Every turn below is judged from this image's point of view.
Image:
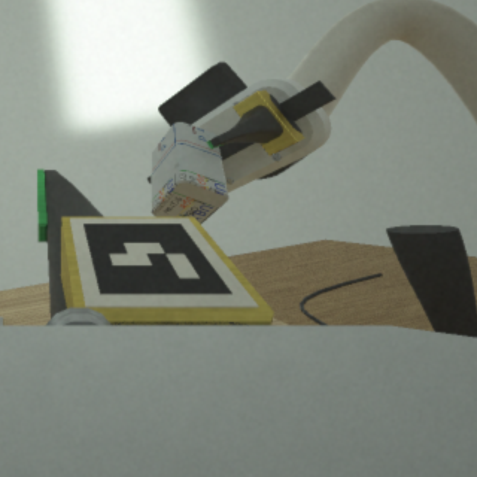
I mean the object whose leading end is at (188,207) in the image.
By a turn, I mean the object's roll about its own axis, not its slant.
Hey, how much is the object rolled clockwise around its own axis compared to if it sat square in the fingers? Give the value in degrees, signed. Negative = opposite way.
-19
